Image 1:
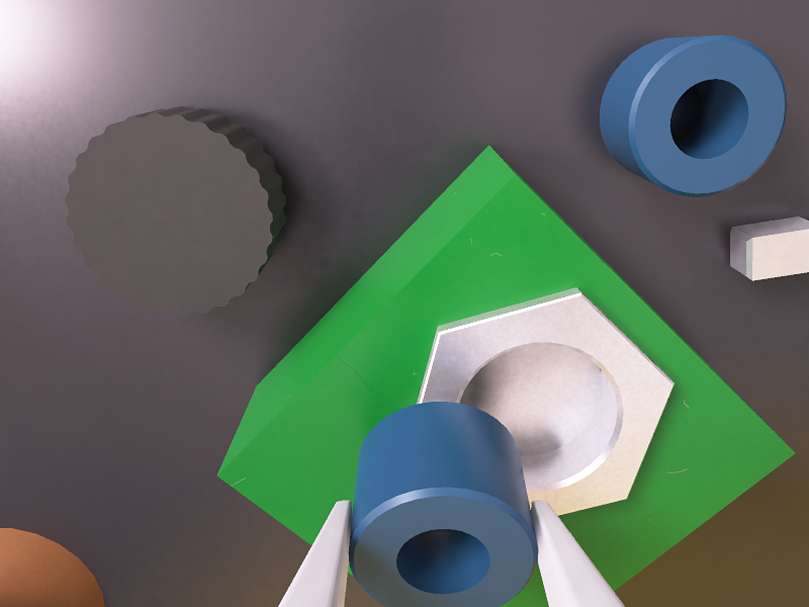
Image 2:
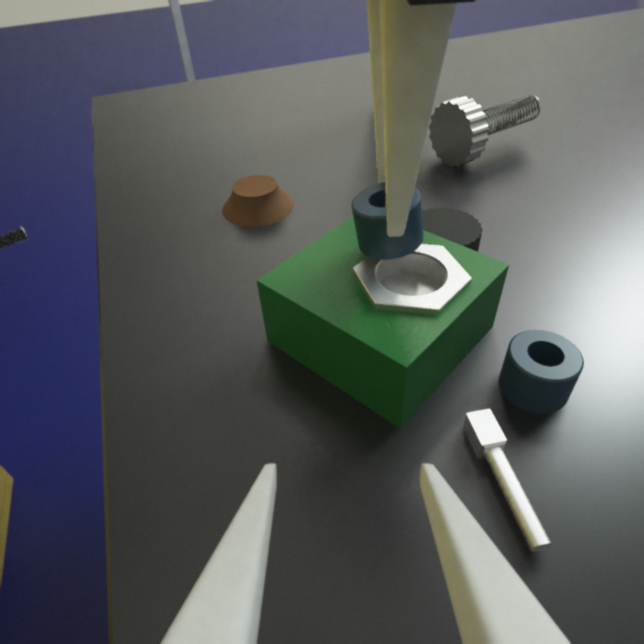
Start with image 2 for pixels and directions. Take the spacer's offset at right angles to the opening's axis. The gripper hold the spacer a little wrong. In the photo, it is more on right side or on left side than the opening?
Left side

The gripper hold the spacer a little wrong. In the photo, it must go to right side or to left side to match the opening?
Right side

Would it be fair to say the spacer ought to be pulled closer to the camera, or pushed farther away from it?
pulled

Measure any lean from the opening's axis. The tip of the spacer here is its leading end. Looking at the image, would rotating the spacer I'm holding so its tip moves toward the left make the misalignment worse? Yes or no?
No

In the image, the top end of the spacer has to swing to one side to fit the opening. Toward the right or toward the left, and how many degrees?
Toward the right, 9°
